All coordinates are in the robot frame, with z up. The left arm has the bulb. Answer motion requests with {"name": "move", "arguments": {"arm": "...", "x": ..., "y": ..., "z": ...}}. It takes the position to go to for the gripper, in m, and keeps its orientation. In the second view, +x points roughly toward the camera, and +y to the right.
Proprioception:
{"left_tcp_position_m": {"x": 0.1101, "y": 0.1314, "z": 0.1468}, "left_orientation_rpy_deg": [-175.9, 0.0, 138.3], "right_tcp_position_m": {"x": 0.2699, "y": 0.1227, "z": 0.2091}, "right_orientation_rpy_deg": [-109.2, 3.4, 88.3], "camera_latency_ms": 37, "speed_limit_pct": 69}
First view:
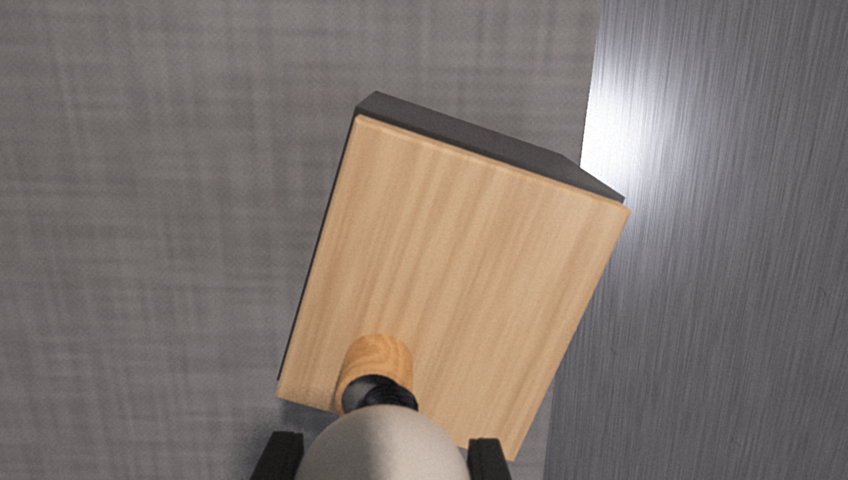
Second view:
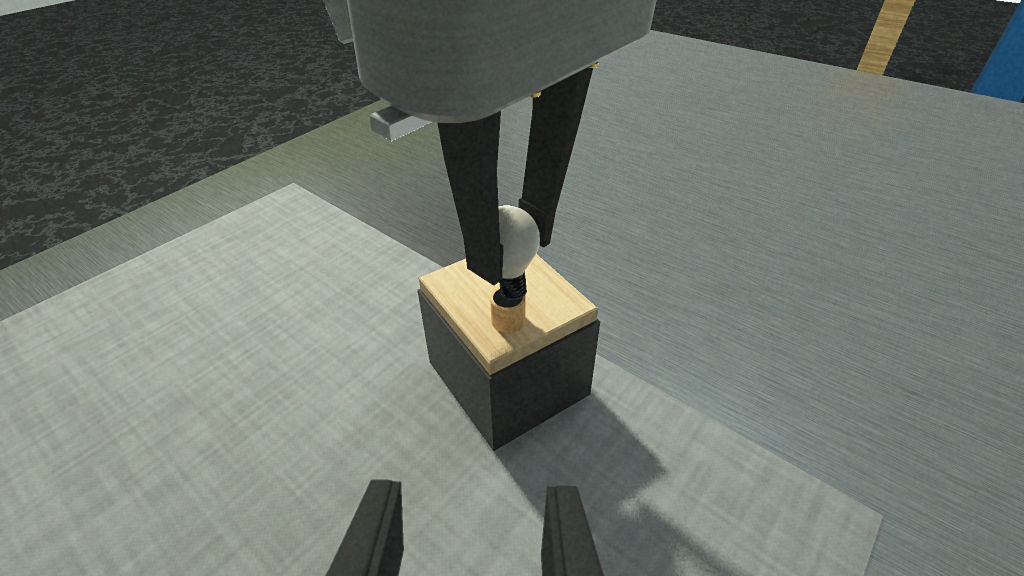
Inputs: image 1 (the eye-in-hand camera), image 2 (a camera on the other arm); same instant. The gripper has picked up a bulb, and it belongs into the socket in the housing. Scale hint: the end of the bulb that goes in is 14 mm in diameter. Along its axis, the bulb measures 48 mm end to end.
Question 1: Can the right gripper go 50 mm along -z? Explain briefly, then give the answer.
Now at {"x": 0.2699, "y": 0.1227, "z": 0.2091}
Move by {"x": 0.0000, "y": 0.0000, "z": -0.0500}
x: 0.2699 + 0.0000 = 0.2699
y: 0.1227 + 0.0000 = 0.1227
z: 0.2091 - 0.0500 = 0.1591
So: {"name": "move", "arguments": {"arm": "right", "x": 0.2699, "y": 0.1227, "z": 0.1591}}
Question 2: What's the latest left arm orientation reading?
[-175.9, 0.0, 138.3]
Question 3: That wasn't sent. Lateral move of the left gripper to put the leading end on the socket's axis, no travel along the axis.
{"name": "move", "arguments": {"arm": "left", "x": 0.1122, "y": 0.1282, "z": 0.1468}}
